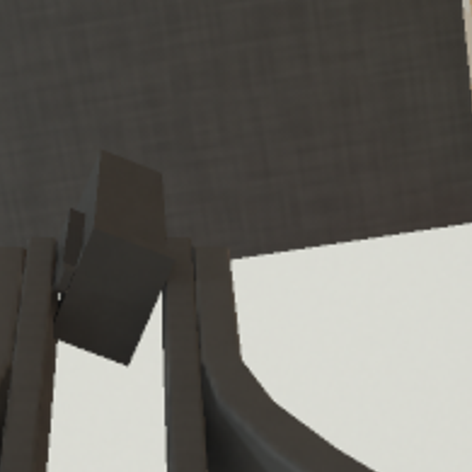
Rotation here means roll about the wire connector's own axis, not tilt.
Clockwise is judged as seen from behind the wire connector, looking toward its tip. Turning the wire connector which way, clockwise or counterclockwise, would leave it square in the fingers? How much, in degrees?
Counterclockwise, 22 deg
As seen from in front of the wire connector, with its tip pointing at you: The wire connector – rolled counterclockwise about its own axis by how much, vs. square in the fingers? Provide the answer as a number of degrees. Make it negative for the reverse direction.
+22
